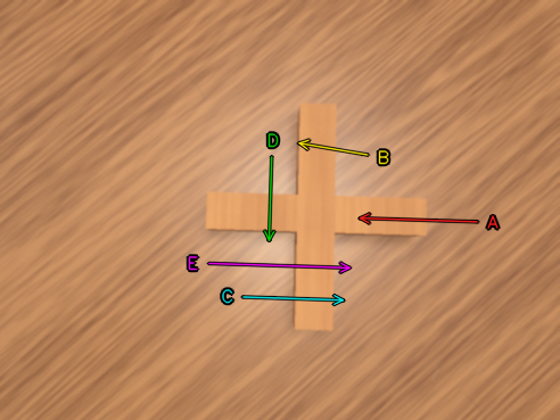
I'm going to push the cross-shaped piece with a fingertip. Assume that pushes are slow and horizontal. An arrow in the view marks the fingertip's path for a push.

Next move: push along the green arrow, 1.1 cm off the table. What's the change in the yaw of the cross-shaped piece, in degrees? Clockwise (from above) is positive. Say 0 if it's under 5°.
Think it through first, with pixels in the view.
The push goes from [271, 156] to [269, 240].
In the view, it goes mostly down.
The center of mass is at [313, 215].
The push's line passes left of the center of mass.
Pushing down, left of the center of mass, turns it counterclockwise.
Answer: -29
